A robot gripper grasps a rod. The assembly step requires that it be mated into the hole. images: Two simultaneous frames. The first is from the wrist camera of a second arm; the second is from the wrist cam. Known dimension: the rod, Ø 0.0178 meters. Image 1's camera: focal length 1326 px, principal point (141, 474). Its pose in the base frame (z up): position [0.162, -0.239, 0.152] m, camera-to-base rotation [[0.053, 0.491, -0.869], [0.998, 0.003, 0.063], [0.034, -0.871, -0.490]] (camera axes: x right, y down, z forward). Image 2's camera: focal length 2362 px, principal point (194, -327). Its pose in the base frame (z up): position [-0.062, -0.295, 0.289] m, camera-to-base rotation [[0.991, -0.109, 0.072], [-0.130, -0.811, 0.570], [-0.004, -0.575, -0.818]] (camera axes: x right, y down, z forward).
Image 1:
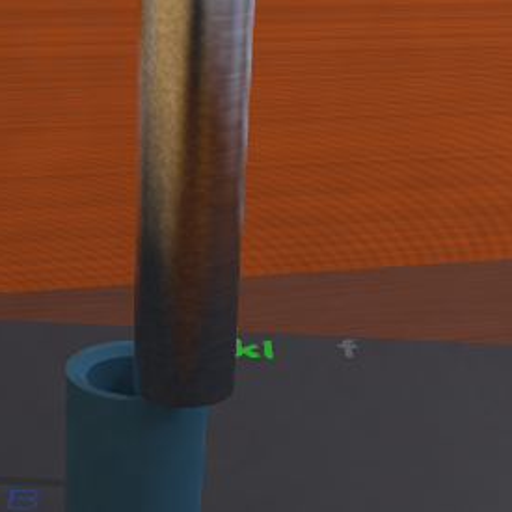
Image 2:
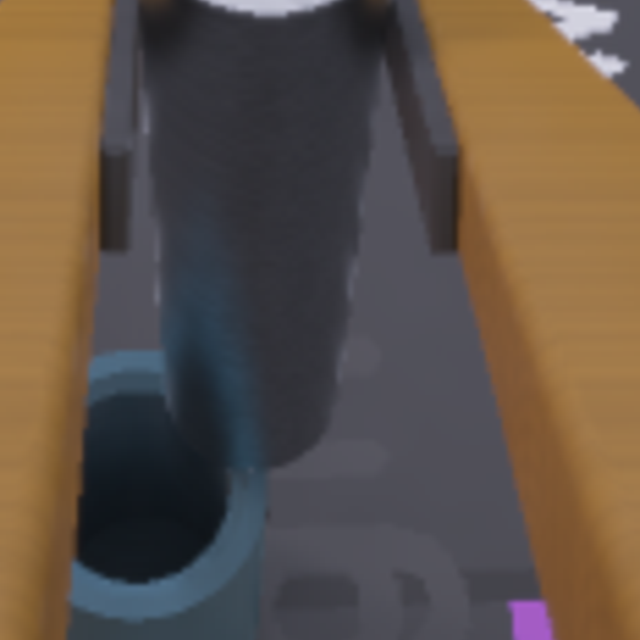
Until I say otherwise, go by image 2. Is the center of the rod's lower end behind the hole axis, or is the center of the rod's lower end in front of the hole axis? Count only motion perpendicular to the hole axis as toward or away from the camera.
Behind
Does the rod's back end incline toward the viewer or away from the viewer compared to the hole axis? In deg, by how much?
Toward, 1.1°
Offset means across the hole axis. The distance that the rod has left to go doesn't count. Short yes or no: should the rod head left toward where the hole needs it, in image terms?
Yes
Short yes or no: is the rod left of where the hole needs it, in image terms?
No
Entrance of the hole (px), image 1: (137, 369)
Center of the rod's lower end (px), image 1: (183, 385)
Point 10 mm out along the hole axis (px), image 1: (139, 319)
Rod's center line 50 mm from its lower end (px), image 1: (193, 96)
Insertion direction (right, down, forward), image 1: [-0.03, 0.87, 0.49]
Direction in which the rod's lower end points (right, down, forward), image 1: [-0.02, 0.87, 0.48]
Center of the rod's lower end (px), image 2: (251, 381)
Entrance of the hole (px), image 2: (136, 480)
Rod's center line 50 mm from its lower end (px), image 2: (257, 193)
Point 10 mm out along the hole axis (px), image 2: (134, 449)
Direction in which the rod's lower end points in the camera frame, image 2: [0.01, 0.56, 0.83]
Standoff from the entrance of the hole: 0.3 cm
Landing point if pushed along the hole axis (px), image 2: (251, 391)
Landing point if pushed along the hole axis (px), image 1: (182, 400)
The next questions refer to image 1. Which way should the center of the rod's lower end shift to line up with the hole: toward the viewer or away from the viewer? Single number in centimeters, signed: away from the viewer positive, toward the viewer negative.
+1.2
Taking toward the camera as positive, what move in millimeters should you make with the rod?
-12 mm
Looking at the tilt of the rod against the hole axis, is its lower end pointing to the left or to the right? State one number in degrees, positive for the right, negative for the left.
+1.1
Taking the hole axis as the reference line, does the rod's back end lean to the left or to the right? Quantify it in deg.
Left, 1.1°
